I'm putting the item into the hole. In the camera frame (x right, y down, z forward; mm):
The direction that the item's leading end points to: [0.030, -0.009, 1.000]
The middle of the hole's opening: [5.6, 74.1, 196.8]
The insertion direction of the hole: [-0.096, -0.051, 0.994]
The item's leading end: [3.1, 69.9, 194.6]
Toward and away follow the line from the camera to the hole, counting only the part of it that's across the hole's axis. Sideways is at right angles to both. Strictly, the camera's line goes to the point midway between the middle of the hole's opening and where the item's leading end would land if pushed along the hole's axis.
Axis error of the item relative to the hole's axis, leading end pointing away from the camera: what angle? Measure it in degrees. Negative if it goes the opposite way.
4

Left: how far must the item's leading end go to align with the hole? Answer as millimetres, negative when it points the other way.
-1.4

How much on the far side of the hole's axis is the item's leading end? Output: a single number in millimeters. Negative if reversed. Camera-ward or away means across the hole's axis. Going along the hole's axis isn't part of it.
-4.9

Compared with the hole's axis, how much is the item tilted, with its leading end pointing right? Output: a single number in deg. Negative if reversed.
6
